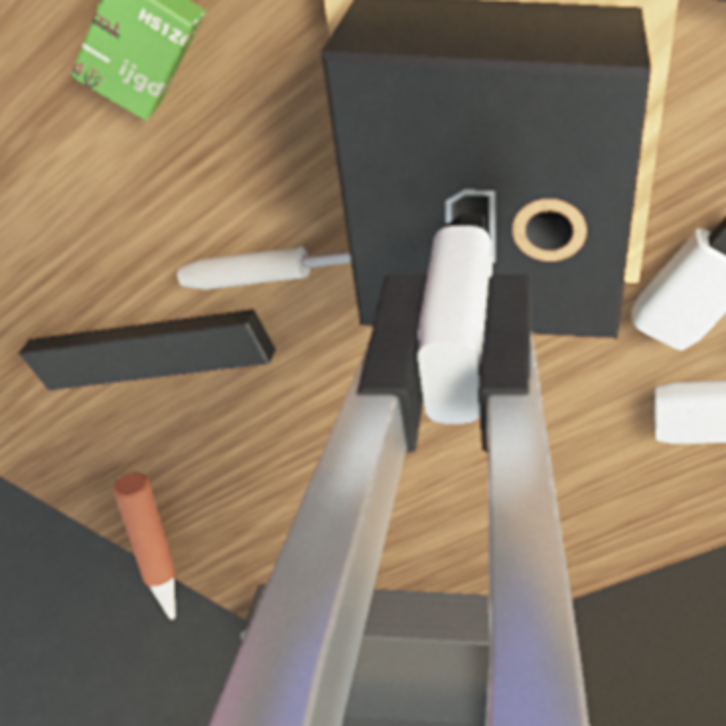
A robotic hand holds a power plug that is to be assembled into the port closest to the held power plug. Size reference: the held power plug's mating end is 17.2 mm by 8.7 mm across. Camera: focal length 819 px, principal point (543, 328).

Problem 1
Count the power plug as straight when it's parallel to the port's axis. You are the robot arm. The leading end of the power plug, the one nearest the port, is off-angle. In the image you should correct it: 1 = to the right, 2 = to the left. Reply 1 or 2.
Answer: 1
